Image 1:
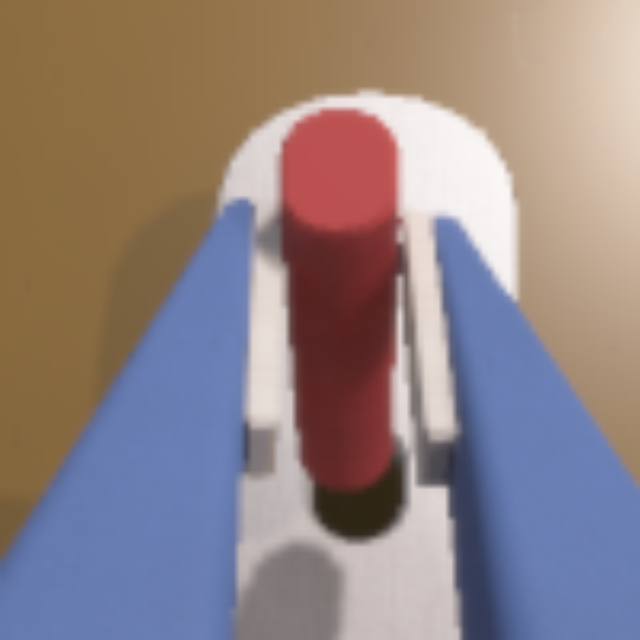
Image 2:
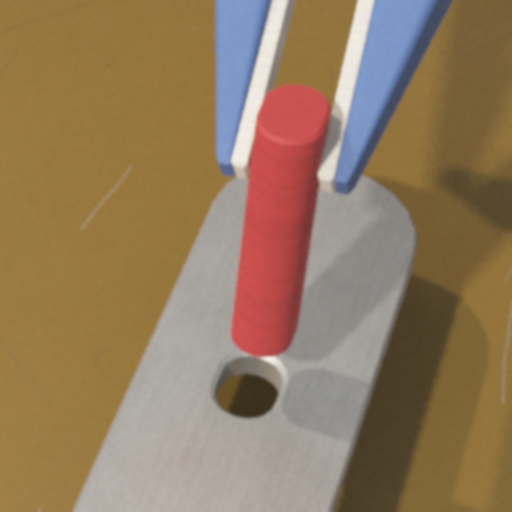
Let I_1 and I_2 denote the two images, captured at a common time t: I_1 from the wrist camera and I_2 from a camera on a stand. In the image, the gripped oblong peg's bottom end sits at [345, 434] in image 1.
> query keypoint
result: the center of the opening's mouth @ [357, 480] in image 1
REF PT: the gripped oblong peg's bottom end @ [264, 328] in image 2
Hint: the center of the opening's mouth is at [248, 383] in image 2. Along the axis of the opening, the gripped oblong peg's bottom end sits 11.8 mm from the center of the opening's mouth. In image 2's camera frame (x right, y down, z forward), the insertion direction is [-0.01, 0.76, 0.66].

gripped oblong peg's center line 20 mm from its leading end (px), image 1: [343, 326]
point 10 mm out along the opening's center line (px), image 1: [357, 436]
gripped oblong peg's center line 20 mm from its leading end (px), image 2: [277, 233]
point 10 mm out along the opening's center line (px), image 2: [254, 338]
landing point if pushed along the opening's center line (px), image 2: [257, 381]
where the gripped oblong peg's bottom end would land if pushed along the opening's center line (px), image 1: [347, 487]
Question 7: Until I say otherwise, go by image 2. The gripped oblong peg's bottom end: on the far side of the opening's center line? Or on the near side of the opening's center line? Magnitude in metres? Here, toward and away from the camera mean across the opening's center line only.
0.001 m to the far side
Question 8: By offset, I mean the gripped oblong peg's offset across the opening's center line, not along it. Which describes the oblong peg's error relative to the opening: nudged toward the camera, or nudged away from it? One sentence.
It's nudged away from the camera.
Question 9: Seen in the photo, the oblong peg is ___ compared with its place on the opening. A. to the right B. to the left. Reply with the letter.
A
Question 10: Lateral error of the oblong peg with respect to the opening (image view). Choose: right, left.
Right
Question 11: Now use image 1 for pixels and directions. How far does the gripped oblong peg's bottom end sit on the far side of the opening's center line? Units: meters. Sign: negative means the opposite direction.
-0.001
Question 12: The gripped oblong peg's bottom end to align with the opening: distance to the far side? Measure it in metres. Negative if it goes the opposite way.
0.001
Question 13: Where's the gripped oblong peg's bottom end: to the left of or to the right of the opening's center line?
left
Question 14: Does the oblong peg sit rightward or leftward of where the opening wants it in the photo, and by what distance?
Leftward, 1 mm
